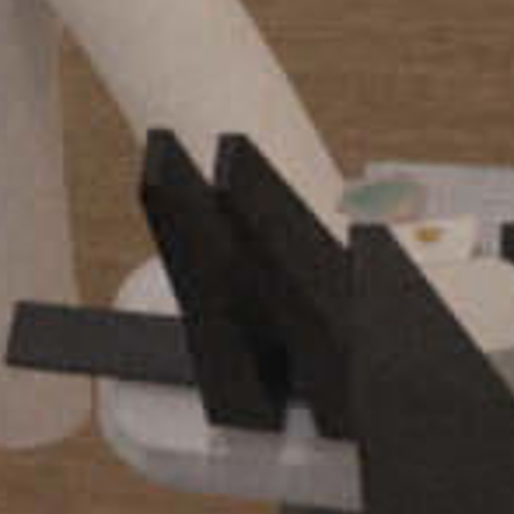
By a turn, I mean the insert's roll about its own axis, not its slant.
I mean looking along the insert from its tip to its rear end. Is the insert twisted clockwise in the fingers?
Yes

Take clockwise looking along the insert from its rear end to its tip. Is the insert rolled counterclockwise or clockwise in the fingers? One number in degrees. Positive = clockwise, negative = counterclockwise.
-8

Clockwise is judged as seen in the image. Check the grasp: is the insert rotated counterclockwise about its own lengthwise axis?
Yes

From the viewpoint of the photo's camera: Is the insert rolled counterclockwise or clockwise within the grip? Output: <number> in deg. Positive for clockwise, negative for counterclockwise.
-8
